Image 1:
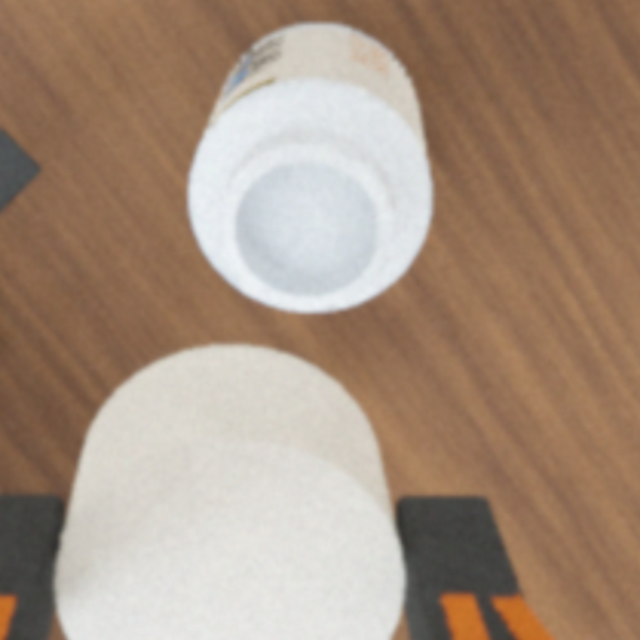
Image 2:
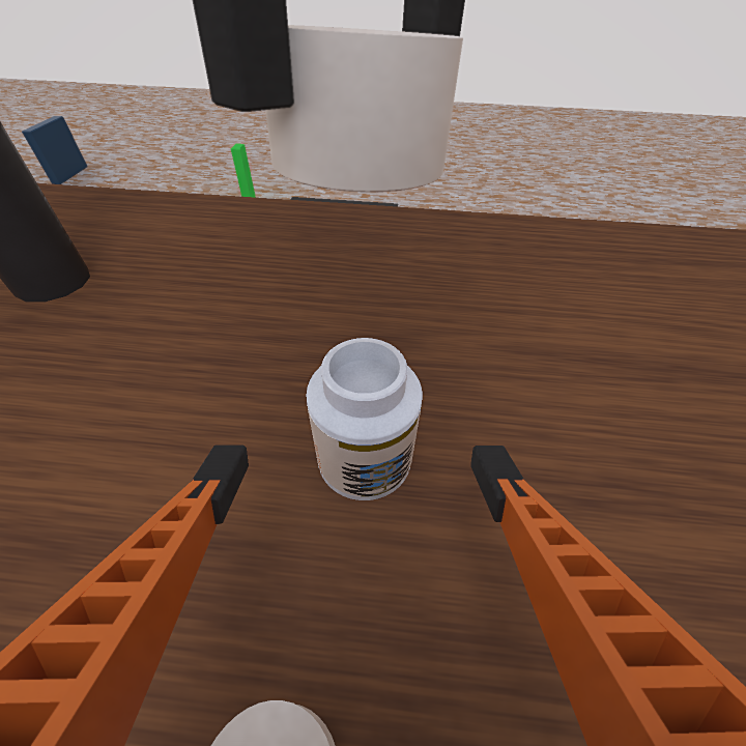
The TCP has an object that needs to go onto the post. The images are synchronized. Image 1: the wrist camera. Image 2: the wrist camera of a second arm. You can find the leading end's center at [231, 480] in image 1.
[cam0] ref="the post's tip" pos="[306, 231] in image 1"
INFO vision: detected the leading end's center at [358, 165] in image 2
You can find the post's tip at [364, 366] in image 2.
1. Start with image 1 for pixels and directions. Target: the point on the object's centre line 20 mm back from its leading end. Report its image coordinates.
[230, 584]
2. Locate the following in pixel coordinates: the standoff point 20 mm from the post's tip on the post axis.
[301, 279]
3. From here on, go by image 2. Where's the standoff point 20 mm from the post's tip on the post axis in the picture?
[364, 322]
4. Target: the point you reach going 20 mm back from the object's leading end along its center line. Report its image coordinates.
[360, 38]
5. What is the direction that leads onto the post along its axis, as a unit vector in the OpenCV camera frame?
[-0.02, 0.66, 0.75]
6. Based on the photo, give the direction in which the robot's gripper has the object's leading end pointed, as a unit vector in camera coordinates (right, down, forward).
[-0.05, 0.74, 0.68]
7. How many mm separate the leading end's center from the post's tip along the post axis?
69 mm
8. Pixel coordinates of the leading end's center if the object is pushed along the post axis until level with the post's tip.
[361, 381]
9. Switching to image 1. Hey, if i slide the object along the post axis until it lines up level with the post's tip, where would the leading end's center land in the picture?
[271, 251]
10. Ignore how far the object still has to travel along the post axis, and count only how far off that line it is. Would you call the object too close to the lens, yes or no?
No
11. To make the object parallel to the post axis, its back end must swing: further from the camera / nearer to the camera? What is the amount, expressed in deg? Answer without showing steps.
Further, 3 degrees
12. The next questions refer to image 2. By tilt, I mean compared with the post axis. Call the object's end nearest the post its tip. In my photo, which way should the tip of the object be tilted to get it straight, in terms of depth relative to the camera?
Away from the camera
